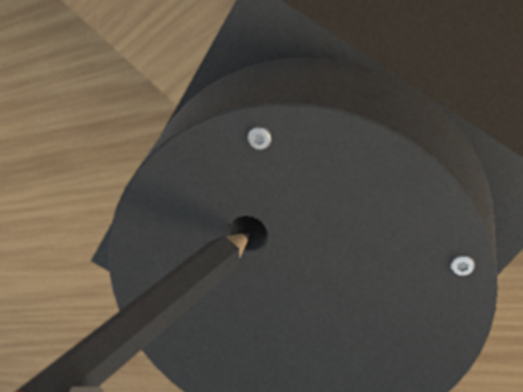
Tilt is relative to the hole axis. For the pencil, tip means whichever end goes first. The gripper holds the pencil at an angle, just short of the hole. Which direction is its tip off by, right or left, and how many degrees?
Right, 16 degrees

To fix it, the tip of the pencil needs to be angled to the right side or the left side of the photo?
It needs to be angled to the left side.

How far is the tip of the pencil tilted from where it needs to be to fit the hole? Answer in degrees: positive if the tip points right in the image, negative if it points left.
+16°
